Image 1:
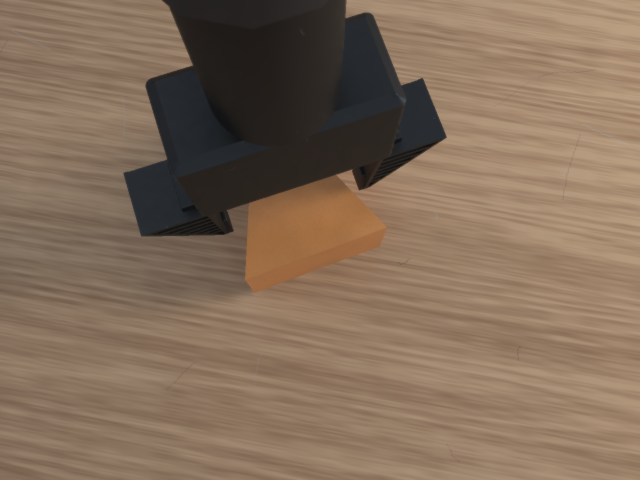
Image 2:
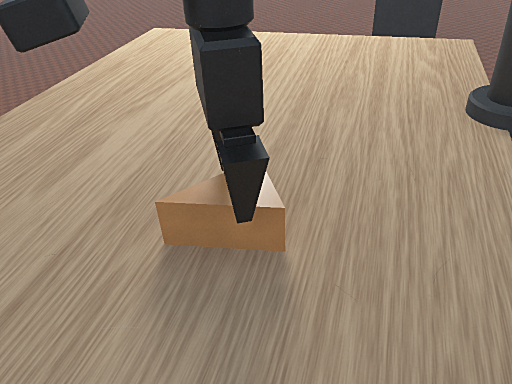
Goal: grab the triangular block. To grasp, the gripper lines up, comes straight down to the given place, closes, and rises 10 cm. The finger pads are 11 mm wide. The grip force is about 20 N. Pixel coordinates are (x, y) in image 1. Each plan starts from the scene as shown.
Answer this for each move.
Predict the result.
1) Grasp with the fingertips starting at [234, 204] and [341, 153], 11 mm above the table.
It's held firmly, and lifts cleanly.
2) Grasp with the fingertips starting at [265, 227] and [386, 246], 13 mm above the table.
A finger hits the triangular block on the way in.
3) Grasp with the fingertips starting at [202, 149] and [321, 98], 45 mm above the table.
The fingers miss it, and close on air.
